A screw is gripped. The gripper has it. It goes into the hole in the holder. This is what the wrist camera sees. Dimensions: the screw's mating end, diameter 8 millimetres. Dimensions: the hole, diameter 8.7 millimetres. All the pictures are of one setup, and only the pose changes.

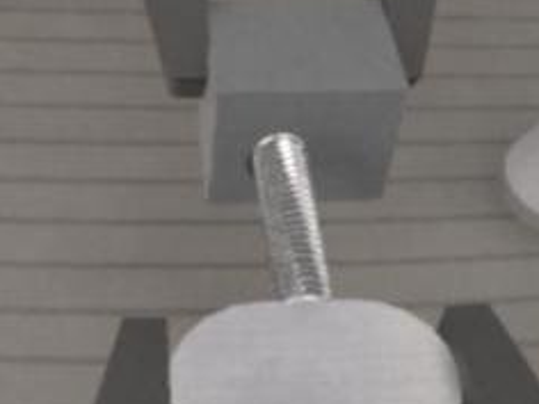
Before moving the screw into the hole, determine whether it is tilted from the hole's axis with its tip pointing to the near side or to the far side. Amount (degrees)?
1 degree to the far side
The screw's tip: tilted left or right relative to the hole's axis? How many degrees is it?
1 degree right
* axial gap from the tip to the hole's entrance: 5 mm

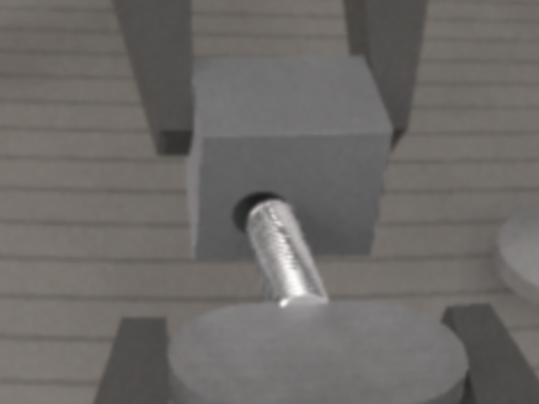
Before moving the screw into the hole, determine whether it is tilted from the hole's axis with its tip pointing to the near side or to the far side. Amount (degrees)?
15 degrees to the far side
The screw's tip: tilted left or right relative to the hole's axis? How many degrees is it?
3 degrees left
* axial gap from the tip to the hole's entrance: 2 mm
